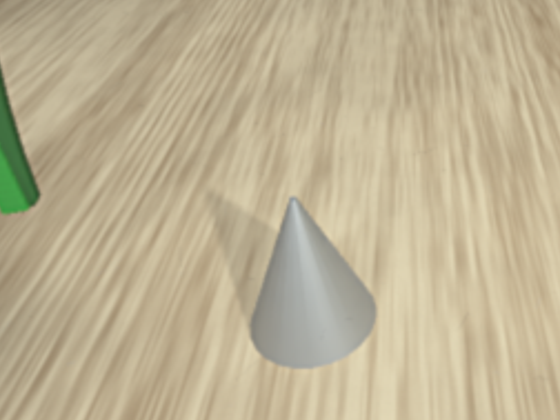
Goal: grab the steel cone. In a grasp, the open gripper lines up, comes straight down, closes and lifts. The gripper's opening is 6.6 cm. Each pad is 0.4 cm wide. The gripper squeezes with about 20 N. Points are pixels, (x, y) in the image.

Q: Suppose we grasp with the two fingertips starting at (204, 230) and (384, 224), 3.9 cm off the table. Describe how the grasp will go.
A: It slips out as the fingers close.
